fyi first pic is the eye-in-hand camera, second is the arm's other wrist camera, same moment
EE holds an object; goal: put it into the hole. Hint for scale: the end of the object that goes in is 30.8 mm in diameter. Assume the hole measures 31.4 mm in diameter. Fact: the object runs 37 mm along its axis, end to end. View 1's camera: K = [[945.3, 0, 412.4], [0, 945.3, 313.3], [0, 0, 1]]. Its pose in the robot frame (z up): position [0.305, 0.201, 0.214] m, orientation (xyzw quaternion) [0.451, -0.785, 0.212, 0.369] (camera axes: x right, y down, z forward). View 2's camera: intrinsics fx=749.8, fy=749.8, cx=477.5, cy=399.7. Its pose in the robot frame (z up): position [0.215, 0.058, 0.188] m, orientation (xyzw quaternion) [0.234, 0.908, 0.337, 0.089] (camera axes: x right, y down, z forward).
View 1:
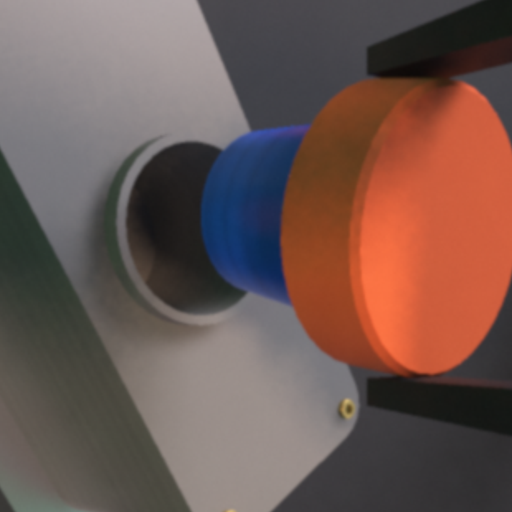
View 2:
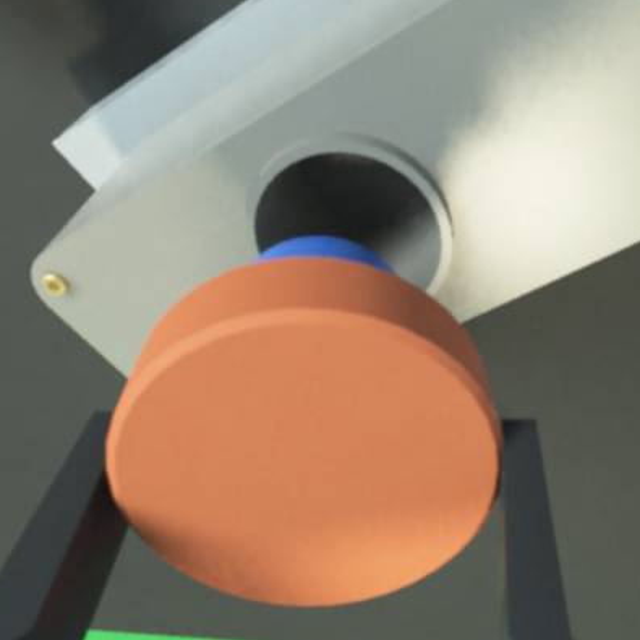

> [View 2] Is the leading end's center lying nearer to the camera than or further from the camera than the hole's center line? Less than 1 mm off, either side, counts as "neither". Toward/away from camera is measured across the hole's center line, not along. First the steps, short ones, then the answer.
View 2: leading end at (323, 318), hole at (349, 242)
View 1: leading end at (261, 212), hole at (201, 228)
Let g be the gap along the axis, d the offset away from view 2's camera, and s the offset to the right in view 2
s ≈ -0.7 mm
In view 2 it looks 12.0 mm out along the axis: 0.51 g + 0.86 d = 12.0
In view 1 it looks 10.0 mm out along the axis: 0.62 g - 0.7 d - 0.35 s = 10.0
Solving: g = 18.9 mm, d = 2.8 mm
So: further

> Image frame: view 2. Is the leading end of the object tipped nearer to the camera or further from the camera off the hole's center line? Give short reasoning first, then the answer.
Leading end at (323, 318)
30 mm back along its center line: (316, 443)
If it were straight, that would be at (283, 461)
The difference has a component of 22.2 px nearer to the camera
At about 5.82 px/mm, that's 22.2 / 5.82 = 3.8 mm
Its back end leans asin(3.8 / 30) = 7° that way, so its leading end points further from the camera
So: further

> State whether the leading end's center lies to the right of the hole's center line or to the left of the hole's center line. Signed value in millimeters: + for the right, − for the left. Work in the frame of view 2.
-0.7

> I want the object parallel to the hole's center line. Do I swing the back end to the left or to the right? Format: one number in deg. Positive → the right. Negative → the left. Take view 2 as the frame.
-6

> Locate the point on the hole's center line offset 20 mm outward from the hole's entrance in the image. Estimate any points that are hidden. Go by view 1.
(276, 221)

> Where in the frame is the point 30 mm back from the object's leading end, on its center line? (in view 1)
(409, 228)

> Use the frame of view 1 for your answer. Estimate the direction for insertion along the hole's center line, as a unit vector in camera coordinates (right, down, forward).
[-0.77, 0.00, 0.64]

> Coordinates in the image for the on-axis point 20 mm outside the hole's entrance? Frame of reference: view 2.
(330, 309)

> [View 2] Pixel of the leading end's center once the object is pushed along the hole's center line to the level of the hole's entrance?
(341, 255)

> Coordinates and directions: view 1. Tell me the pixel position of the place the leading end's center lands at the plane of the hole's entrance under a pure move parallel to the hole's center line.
(190, 219)

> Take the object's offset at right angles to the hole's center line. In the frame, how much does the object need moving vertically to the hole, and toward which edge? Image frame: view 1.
1.8 mm, toward the bottom edge

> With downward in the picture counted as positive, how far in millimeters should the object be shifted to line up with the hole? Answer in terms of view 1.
+1.8 mm
